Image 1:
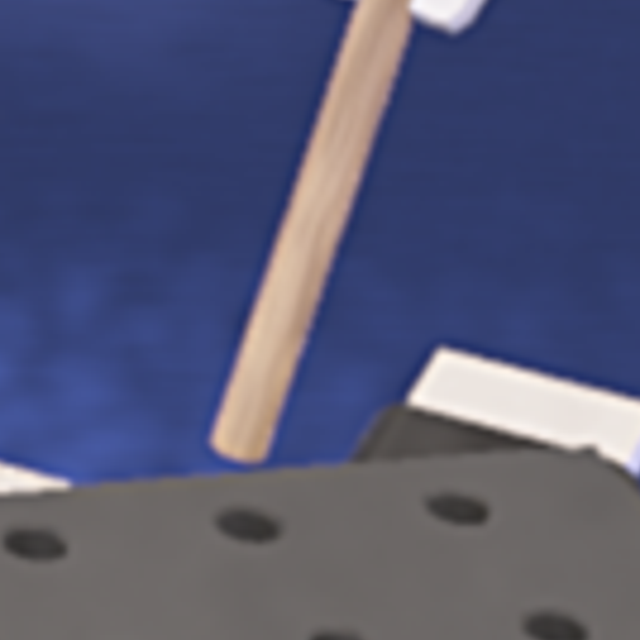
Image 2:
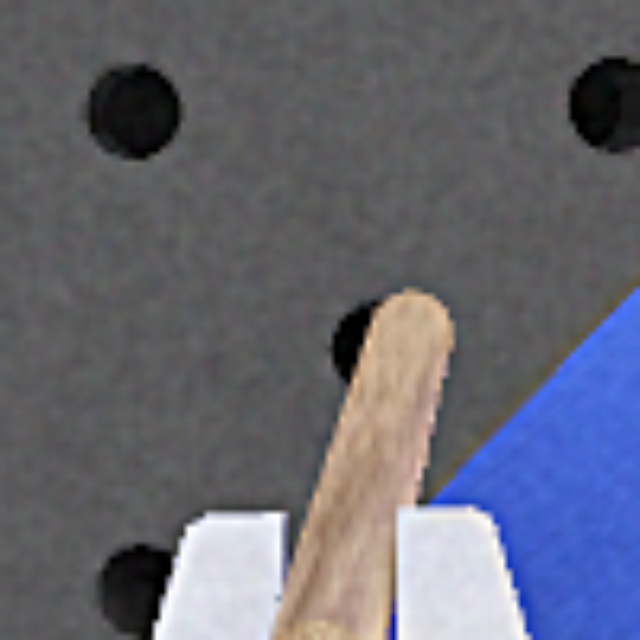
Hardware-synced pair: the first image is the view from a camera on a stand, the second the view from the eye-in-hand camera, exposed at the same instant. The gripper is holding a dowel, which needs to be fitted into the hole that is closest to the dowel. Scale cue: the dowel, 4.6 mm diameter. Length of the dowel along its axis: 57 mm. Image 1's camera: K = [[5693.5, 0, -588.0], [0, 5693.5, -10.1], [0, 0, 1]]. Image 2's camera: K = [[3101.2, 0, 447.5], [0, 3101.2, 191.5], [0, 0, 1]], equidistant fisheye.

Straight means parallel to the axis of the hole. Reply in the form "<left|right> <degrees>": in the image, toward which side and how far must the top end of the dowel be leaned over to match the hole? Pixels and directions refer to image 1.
left 9
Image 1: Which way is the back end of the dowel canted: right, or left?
It's canted right.
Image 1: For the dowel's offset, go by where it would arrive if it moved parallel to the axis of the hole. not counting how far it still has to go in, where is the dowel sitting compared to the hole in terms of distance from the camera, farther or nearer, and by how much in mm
nearer, 1.0 mm
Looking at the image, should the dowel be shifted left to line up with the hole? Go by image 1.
No
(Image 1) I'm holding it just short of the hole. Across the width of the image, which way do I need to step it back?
To the right.
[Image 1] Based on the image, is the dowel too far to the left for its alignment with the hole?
Yes
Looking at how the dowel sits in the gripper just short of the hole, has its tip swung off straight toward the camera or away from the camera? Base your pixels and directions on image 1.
Its tip has swung 7° toward the camera.
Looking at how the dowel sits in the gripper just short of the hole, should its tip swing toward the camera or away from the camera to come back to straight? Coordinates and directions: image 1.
Its tip should swing 7° away from the camera.
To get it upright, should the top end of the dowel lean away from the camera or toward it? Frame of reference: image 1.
toward
